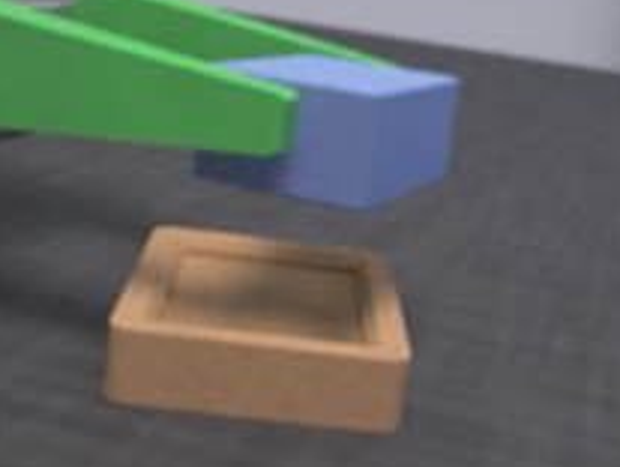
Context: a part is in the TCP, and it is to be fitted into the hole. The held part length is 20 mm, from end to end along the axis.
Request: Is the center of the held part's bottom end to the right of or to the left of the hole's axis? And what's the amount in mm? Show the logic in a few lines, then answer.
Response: Lower end at (327,178), hole at (267,284)
Gap along the axis ≈ 22.5 mm
Pushed straight in, it lands at (312,290)
Its miss has a component of 45.5 px to the right
Scale that way ≈ 5.15 px/mm
Offset = 45.5 / 5.15 = 8.8 mm
Answer: 8.8 mm right
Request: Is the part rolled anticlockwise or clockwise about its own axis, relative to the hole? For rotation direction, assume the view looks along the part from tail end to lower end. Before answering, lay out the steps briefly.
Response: Across its lower end, its midline runs from (254,163) to (404,194)
Matched to the hole, that would run from (245,169) to (408,188)
So it's rolled about 24° clockwise
Answer: Clockwise
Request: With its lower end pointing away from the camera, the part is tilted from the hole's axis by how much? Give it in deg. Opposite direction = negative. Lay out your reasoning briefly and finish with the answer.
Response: If it were straight, the part would be seen about 78° from end-on
It's seen about 79° from end-on
Its tail end leans 79 - 78 = 1° further from the camera, so its lower end points nearer to the camera
Answer: -1
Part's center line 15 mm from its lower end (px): (337,99)
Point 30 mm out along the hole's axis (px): (285,133)
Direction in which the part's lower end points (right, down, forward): [-0.12, 0.96, 0.24]
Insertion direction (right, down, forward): [-0.13, 0.96, 0.26]
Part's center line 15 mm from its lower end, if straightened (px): (337,100)
